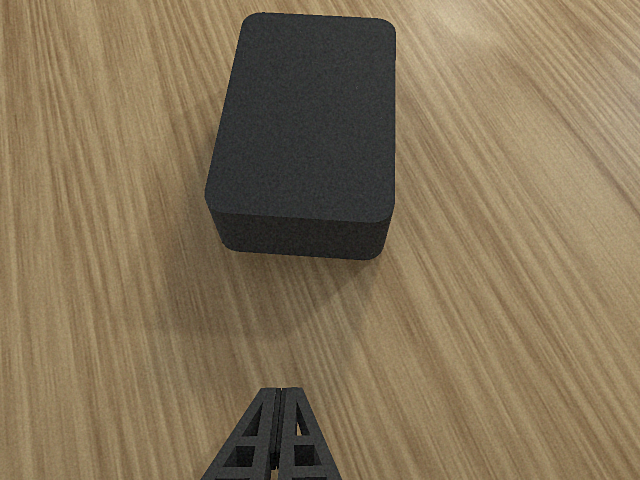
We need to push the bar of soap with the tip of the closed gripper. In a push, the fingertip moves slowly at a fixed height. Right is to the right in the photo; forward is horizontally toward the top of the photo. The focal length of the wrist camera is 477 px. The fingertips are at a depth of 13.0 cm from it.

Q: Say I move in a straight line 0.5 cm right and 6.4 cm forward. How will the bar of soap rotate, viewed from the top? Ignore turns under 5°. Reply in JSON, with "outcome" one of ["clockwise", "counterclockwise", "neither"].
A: {"outcome": "neither"}

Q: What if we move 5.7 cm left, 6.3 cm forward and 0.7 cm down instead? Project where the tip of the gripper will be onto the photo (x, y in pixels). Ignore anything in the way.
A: (125, 210)
